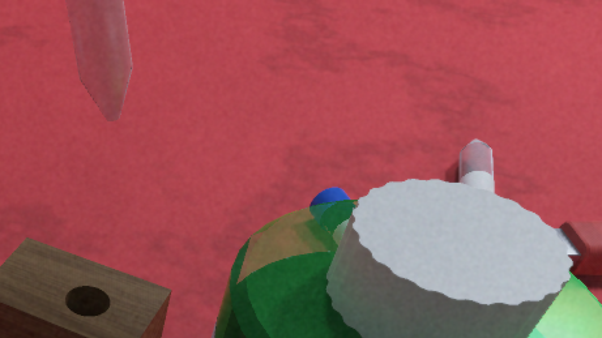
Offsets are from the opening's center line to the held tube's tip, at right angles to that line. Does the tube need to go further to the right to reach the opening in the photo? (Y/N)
N
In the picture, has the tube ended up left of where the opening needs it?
No
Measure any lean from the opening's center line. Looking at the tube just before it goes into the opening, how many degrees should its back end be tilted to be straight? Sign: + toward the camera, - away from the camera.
+9°
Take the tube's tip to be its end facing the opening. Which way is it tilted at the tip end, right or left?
right
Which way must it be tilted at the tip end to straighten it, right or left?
left
